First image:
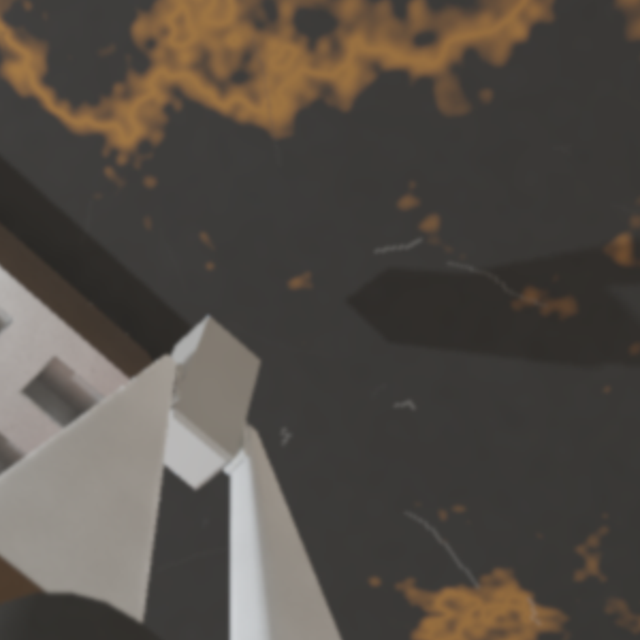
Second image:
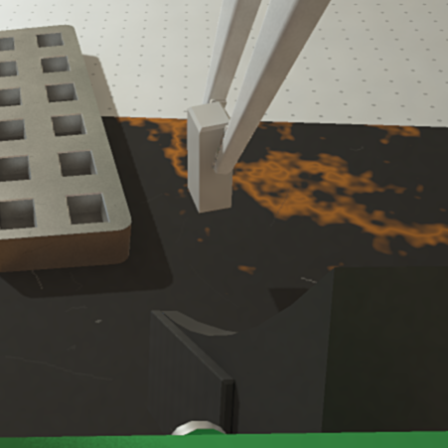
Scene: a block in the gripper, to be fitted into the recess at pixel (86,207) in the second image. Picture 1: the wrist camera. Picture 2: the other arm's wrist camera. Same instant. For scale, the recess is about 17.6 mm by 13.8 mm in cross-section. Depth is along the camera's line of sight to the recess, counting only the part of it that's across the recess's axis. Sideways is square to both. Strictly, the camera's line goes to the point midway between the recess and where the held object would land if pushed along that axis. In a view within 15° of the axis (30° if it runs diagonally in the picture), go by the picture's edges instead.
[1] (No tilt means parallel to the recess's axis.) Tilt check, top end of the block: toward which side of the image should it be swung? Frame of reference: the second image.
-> Right
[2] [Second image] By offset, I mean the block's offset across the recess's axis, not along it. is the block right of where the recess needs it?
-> yes
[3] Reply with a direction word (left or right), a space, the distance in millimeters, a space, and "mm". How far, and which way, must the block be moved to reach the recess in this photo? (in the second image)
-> left 42.9 mm
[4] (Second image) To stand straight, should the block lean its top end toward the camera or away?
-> away
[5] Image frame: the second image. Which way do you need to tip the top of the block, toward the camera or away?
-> away
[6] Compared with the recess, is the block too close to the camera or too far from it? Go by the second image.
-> Too close
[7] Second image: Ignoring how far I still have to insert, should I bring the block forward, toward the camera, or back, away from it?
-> I should bring it back.
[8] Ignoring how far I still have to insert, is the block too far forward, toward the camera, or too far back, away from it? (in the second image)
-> It's too far forward.
